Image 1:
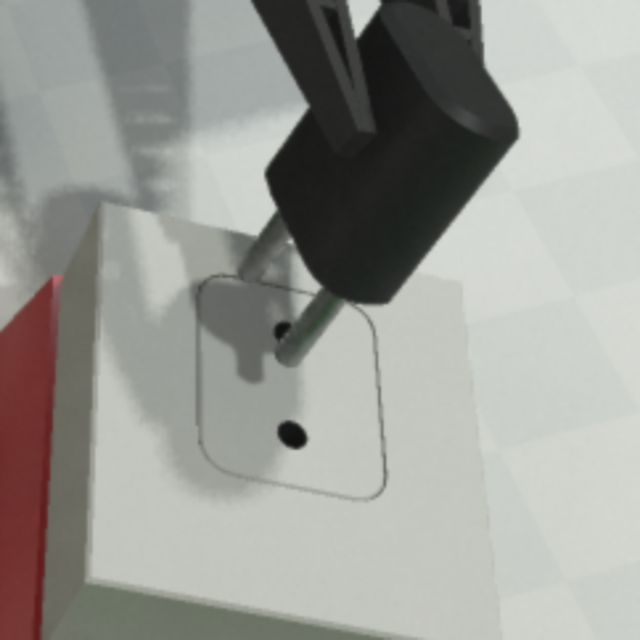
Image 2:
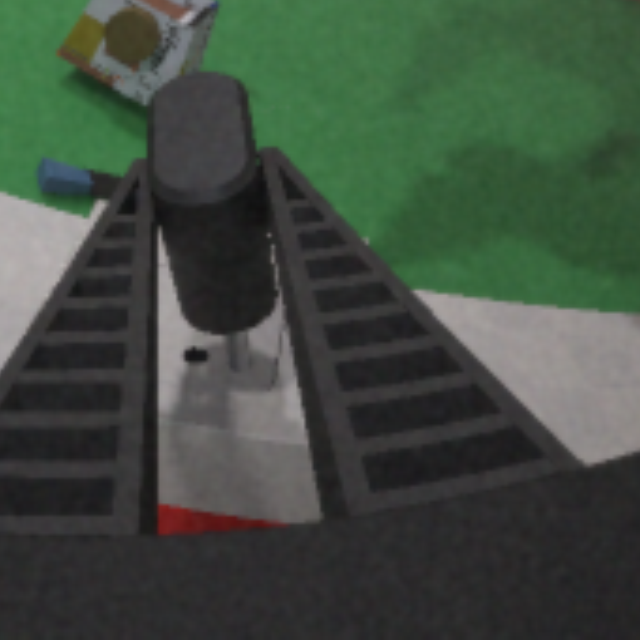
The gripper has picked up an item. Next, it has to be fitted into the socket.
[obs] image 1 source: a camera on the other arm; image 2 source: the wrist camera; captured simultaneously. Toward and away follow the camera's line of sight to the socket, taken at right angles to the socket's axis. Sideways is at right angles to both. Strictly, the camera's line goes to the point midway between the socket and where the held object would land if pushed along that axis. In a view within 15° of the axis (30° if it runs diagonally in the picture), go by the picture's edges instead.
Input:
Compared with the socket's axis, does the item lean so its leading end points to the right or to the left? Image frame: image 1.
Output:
Left
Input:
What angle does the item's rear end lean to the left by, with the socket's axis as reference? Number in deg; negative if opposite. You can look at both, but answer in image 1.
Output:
-3
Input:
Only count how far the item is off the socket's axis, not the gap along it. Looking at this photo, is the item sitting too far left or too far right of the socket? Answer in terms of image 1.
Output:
It's sitting too far left.
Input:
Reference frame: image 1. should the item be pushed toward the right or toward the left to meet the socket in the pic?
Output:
toward the right
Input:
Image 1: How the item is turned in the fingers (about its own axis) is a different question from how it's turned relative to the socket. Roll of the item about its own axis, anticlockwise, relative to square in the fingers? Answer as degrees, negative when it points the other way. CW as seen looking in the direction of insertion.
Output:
-1
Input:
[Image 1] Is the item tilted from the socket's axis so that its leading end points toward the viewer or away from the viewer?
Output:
Toward
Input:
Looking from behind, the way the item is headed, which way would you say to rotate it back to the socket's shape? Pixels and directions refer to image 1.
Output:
Clockwise.
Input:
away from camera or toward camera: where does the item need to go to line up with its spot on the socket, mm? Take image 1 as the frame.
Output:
toward camera, 2.6 mm
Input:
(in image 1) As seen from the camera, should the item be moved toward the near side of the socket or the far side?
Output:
near
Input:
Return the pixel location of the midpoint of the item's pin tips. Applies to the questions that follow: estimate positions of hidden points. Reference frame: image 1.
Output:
(264, 316)
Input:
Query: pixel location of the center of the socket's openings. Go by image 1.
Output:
(290, 383)
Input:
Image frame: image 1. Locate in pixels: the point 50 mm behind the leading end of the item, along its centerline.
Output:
(448, 69)
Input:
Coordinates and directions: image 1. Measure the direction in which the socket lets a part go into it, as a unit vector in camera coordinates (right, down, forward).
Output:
[-0.27, 0.61, 0.75]
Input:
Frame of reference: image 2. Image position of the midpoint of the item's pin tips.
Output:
(237, 325)
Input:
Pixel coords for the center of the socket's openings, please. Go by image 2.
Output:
(204, 325)
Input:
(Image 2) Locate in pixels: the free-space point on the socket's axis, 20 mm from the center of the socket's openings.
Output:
(214, 246)
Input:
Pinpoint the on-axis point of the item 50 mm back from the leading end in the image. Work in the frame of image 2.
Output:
(199, 132)
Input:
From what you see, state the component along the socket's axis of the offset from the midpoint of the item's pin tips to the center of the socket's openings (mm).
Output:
6.9 mm
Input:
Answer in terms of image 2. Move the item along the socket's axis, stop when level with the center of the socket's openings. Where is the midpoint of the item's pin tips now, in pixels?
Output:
(233, 351)
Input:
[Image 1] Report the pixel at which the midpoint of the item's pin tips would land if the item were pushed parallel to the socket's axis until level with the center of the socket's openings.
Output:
(249, 341)
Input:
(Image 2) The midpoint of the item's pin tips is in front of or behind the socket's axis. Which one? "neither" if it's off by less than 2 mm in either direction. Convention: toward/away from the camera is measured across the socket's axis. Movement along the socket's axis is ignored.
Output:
In front
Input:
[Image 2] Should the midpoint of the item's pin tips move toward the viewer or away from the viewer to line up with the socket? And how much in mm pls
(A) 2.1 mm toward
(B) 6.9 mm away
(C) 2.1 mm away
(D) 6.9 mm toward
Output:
B
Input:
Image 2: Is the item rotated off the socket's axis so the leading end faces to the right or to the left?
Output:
Right
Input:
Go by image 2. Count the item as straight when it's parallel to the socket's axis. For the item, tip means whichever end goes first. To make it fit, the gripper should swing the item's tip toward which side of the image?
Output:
Left
